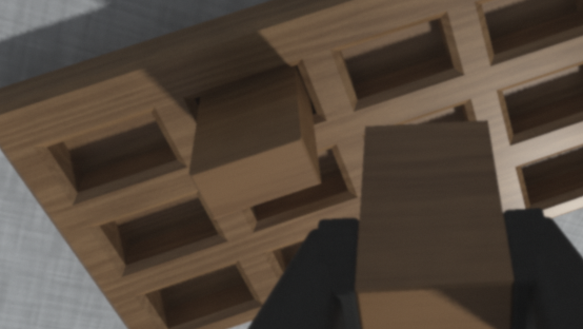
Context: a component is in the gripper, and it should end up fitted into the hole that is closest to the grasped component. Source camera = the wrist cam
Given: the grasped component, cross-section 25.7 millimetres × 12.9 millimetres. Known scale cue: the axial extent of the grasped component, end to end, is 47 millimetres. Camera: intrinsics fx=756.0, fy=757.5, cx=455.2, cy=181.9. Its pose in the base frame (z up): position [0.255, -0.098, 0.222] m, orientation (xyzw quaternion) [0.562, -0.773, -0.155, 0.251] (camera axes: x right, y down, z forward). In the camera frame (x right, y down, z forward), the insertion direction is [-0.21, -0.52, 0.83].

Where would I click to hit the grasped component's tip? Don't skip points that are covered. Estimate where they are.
(427, 147)
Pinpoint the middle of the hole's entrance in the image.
(399, 62)
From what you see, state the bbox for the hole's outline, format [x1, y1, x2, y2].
[339, 20, 455, 103]
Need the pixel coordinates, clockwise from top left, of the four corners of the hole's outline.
(339, 53), (441, 20), (455, 70), (358, 103)
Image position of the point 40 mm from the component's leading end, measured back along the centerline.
(434, 282)
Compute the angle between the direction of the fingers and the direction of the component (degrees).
0°
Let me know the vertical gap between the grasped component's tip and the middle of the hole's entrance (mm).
45.3 mm
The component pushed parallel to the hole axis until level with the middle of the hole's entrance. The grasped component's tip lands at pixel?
(396, 64)
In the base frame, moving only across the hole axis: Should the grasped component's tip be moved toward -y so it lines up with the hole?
Yes
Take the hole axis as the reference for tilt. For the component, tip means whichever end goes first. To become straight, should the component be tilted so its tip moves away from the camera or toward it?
It should be tilted so its tip moves away from the camera.
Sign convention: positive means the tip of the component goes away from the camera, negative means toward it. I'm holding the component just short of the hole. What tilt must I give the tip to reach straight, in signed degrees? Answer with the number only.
4
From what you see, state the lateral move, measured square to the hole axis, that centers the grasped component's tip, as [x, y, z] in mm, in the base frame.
[0.2, -0.8, 0.0]
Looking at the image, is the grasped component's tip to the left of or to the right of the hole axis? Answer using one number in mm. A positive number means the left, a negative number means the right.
0.9
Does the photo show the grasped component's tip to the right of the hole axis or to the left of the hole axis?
Left
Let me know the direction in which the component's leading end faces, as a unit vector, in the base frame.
[0.07, -0.18, -0.98]
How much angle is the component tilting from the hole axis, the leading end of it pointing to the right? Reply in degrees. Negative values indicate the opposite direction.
10
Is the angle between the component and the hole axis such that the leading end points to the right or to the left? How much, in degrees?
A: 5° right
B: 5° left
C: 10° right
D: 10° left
C
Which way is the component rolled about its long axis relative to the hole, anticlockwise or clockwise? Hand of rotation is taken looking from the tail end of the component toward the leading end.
Clockwise
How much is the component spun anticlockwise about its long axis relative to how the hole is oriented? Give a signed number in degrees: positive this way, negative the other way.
-12
